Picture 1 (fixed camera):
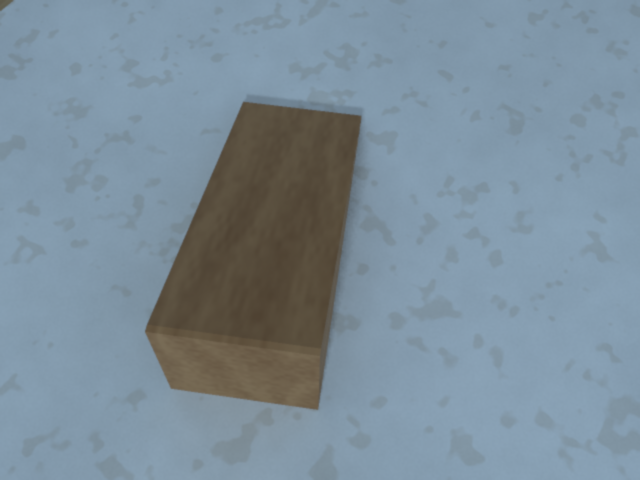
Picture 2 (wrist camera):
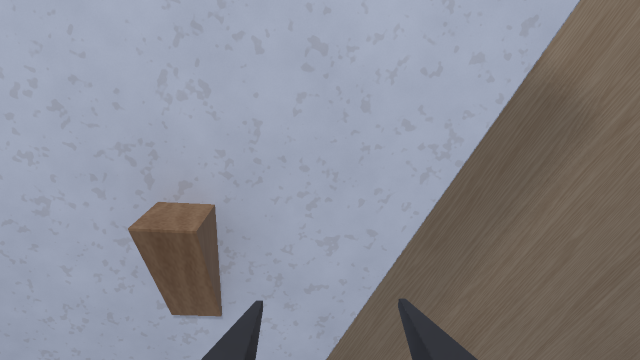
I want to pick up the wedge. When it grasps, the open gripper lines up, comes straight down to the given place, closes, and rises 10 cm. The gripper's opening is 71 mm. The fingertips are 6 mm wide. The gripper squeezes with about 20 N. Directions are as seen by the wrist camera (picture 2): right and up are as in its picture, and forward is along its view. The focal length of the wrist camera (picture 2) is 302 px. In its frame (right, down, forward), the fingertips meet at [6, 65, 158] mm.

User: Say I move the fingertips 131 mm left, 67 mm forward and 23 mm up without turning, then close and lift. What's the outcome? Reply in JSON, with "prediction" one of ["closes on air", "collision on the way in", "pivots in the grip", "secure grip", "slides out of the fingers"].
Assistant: {"prediction": "collision on the way in"}

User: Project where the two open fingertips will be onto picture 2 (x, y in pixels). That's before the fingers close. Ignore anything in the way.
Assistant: [104, 235] and [200, 235]

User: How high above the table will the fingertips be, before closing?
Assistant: 20 mm

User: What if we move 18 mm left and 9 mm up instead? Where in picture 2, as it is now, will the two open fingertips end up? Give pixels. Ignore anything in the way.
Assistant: [228, 287] and [364, 285]

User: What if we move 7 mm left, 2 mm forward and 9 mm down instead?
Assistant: [250, 318] and [383, 317]

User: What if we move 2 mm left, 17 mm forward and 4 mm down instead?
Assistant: [265, 298] and [387, 297]

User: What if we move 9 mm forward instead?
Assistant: [266, 297] and [394, 295]

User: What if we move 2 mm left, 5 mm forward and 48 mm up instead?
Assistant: [261, 211] and [392, 210]

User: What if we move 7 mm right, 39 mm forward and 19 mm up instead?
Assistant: [284, 250] and [393, 249]

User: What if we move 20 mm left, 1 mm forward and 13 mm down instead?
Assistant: [225, 326] and [360, 324]
